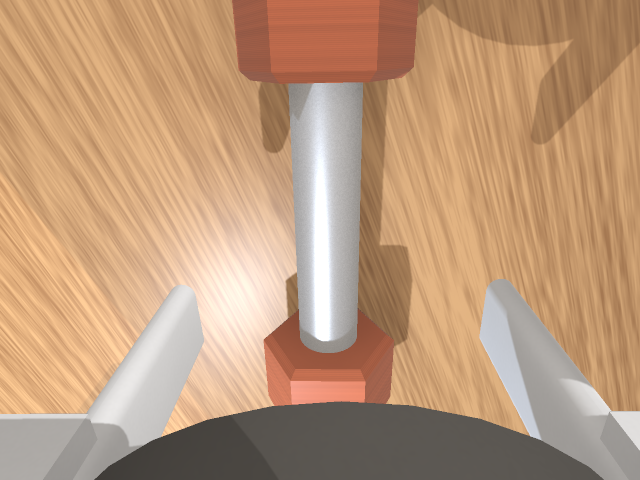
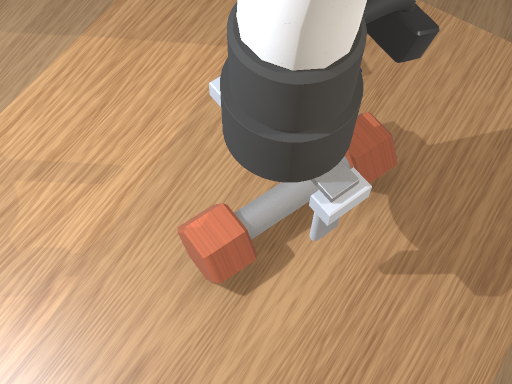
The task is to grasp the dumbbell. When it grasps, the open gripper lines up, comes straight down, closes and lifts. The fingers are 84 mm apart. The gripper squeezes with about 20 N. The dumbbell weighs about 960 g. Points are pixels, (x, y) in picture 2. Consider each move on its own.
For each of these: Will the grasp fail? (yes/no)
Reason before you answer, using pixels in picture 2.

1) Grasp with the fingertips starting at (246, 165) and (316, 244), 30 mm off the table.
Way in: clear.
The fingers overlap it by 6 mm from their tips.
They meet a corner or a slope.
That's too steep for friction to hold.
Answer: yes

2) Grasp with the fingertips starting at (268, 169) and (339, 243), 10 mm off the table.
Way in: clear.
The fingers overlap it by 26 mm from their tips.
Width at the pads: 24 mm
Once gripped, the pads press on it head-on.
Weight: about 960 g
Center of mass: (290, 194), 7 mm horizontally from the middle of where it's gripped
The pads can hold that.
Answer: no

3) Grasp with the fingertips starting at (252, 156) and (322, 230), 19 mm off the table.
Way in: clear.
The fingers overlap it by 17 mm from their tips.
Width at the pads: 24 mm
Once gripped, the pads press on it head-on.
Weight: about 960 g
Center of mass: (290, 194), 1 mm horizontally from the middle of where it's gripped
The pads can hold that.
Answer: no

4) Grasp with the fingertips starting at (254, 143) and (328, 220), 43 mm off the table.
Way in: clear.
Between the pads: nothing. They close 7 mm short of it.
Answer: yes

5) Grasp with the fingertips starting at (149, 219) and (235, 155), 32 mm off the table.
Way in: clear.
Between the pads: nothing. They close 8 mm to the side of it.
Answer: yes
